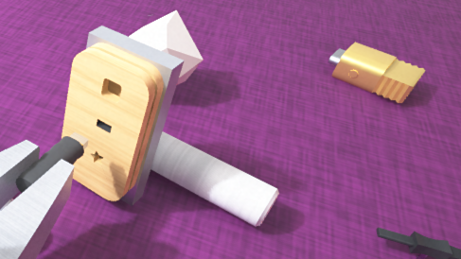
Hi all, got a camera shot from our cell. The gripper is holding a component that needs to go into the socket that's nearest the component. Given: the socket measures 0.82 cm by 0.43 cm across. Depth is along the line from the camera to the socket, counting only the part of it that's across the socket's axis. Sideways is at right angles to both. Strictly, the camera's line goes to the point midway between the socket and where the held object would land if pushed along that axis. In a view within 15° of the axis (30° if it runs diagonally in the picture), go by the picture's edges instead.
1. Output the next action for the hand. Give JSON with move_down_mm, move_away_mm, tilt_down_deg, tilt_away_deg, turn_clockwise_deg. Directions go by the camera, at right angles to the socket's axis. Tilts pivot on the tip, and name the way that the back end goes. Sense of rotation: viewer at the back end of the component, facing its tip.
{"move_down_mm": 1.5, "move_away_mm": -0.4, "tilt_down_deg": -4, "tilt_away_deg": 1, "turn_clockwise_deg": 0}
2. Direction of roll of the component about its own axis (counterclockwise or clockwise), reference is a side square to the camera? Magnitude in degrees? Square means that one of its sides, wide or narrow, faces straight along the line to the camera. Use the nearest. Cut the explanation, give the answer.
Counterclockwise, 28°
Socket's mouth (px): (103, 126)
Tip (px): (81, 138)
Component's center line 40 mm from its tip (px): (27, 187)
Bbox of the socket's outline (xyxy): [96, 118, 111, 133]
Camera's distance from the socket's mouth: 23.9 cm
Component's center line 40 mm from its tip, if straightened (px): (22, 182)
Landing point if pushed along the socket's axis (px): (101, 123)
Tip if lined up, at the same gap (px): (83, 141)
